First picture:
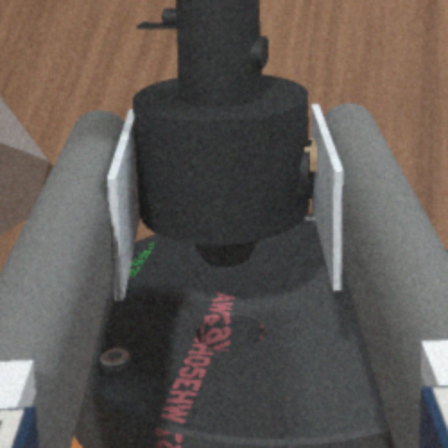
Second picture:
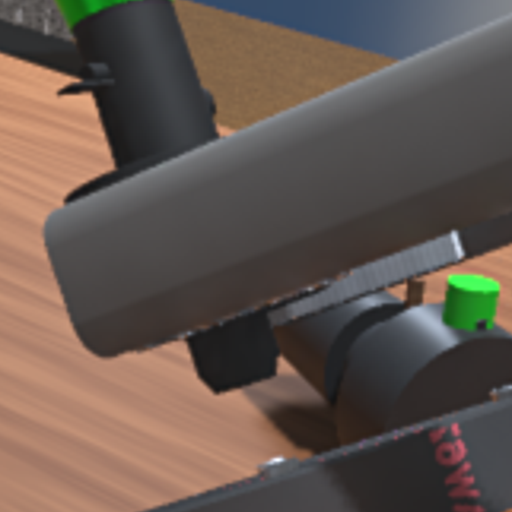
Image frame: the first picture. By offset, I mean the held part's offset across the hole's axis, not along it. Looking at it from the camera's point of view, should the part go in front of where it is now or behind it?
front
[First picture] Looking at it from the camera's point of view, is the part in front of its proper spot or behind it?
behind
